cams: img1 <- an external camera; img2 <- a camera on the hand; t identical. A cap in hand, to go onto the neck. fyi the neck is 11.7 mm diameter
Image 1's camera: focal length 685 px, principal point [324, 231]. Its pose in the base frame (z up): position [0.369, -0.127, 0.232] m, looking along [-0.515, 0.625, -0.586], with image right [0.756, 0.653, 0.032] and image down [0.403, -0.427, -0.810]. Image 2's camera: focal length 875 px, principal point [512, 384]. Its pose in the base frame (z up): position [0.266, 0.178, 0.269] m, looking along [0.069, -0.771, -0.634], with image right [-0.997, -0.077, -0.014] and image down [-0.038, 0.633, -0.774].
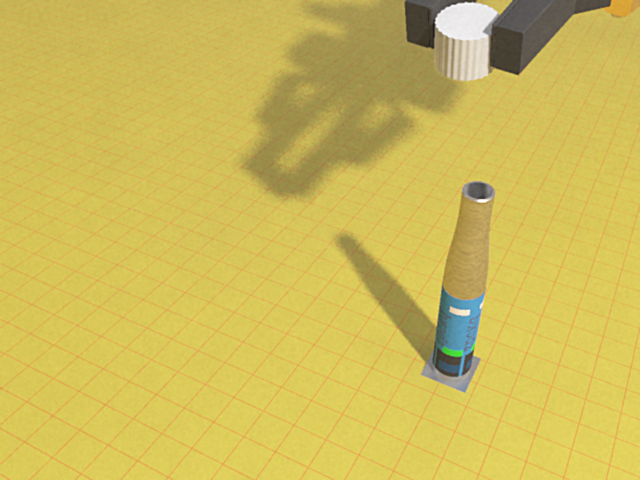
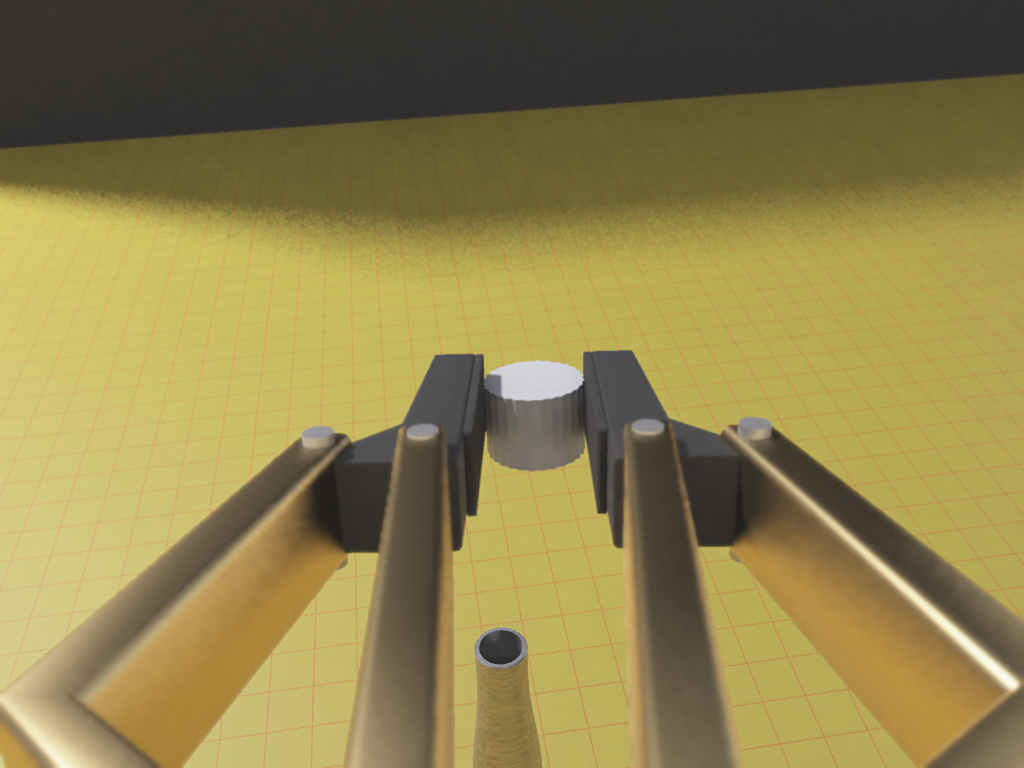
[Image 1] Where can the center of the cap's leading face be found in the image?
[465, 61]
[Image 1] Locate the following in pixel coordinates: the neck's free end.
[478, 190]
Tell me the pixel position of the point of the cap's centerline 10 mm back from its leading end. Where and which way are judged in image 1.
[467, 33]
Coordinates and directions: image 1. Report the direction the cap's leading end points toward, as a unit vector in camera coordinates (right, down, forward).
[0.10, 0.64, 0.77]
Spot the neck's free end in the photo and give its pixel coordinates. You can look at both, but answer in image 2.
[500, 646]
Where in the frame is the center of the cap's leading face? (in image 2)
[536, 447]
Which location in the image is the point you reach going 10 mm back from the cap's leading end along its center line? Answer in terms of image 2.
[534, 400]
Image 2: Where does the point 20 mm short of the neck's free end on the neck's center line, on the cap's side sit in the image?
[497, 580]
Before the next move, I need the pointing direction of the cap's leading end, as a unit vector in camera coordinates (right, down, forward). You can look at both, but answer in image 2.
[0.05, 0.92, 0.39]
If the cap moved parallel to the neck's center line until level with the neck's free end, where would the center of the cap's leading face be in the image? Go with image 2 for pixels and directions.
[540, 628]
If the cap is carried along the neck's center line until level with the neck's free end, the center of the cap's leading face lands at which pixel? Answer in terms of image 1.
[450, 189]
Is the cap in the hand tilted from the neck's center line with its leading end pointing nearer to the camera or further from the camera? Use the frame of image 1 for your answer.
Further
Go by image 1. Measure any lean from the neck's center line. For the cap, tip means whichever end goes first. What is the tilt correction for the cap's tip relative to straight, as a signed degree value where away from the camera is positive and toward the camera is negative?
-9°
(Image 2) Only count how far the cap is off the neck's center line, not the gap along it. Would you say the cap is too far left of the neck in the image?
No
